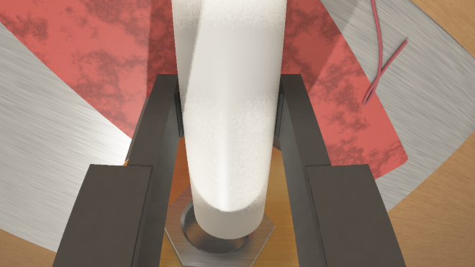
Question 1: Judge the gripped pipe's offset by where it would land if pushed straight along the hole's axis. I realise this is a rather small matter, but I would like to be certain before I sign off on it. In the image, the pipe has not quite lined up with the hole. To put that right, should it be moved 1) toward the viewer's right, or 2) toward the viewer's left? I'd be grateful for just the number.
2
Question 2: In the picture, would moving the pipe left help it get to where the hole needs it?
Yes
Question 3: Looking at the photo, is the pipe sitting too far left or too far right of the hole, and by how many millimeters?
Too far right, 5 mm
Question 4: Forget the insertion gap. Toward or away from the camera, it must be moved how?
Toward the camera
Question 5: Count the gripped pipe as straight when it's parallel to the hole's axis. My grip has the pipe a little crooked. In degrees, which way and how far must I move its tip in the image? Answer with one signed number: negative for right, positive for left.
7.2°
